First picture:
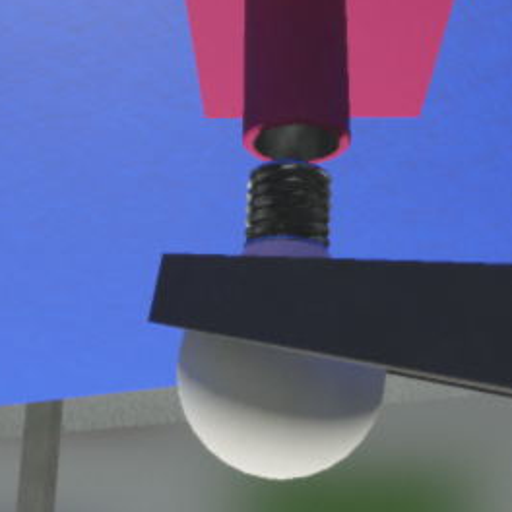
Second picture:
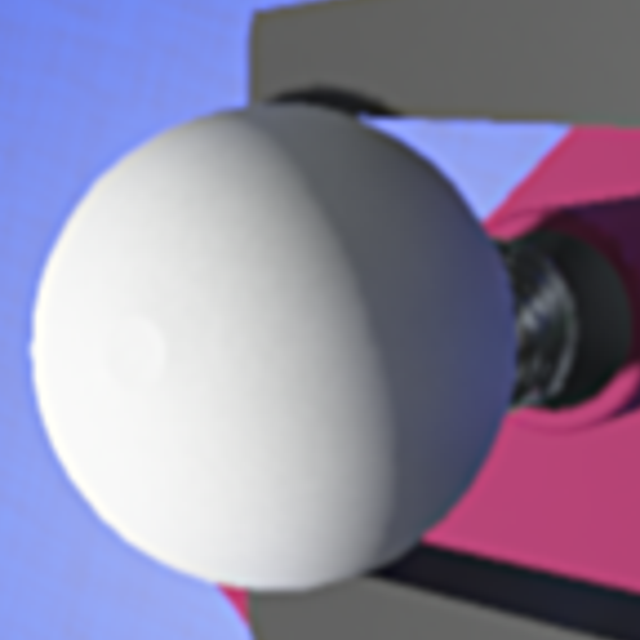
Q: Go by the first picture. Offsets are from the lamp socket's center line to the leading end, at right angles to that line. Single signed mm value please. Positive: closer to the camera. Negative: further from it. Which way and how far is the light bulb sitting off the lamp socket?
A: -1
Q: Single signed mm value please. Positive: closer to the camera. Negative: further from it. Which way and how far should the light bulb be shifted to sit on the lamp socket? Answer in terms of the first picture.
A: 1
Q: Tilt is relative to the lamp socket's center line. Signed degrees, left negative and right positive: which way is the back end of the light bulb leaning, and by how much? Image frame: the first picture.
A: -2.8°
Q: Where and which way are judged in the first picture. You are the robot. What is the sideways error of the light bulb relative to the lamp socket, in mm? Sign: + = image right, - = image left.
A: -1 mm
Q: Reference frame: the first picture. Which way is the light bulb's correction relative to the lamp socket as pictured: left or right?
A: Right
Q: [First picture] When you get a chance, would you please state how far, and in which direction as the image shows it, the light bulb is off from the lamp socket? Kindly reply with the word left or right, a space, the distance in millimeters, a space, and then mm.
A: left 1 mm
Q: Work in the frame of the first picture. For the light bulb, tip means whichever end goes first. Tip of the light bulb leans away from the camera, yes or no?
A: Yes
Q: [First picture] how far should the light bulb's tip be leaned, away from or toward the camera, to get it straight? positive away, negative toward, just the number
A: -3.0°
